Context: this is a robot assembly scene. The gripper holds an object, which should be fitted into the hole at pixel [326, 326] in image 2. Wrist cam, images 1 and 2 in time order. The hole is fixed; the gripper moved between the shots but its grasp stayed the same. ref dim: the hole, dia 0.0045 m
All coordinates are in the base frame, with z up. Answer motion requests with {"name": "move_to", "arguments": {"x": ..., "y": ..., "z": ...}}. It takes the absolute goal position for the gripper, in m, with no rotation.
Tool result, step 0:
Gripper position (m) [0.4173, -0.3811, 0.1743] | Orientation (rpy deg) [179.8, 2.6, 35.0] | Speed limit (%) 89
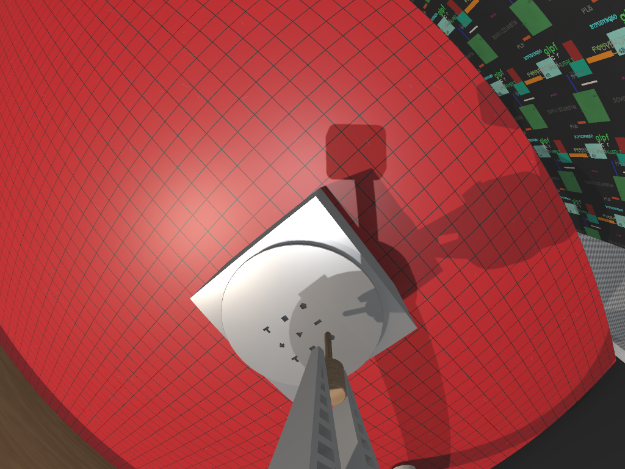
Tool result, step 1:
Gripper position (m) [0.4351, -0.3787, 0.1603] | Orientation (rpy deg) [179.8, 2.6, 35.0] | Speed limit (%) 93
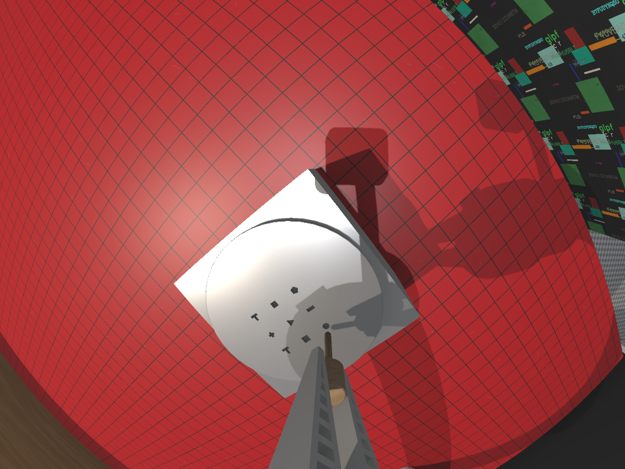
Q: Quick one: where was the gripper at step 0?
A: [0.4173, -0.3811, 0.1743]
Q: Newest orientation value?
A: [179.8, 2.6, 35.0]
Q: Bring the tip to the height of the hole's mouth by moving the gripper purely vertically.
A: {"name": "move_to", "arguments": {"x": 0.4351, "y": -0.3787, "z": 0.1553}}
